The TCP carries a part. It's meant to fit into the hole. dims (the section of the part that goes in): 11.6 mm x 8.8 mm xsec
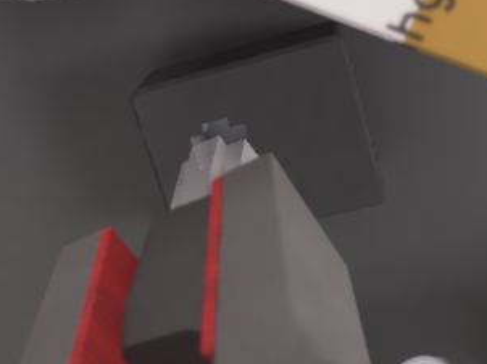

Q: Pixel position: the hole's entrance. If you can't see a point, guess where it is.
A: [222, 146]
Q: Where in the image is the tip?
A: [224, 164]
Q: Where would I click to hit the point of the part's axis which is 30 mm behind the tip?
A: [192, 316]
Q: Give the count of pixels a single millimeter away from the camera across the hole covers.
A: 4.5
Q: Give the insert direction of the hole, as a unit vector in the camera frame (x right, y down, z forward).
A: [0.14, -0.28, 0.95]
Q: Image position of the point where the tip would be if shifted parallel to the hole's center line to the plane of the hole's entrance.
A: [246, 99]
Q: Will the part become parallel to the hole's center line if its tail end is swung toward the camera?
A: Yes
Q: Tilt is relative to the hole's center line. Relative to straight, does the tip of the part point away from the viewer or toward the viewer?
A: toward
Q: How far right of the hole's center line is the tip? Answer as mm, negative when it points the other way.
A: 1.5
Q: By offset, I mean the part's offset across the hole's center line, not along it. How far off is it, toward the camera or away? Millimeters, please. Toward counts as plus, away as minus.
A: +11.3 mm
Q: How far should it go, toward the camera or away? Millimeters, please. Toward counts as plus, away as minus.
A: -11.3 mm
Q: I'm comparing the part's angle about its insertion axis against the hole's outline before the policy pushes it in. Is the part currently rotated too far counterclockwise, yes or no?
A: Yes.
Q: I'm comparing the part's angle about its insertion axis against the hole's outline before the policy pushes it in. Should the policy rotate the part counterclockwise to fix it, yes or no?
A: No.
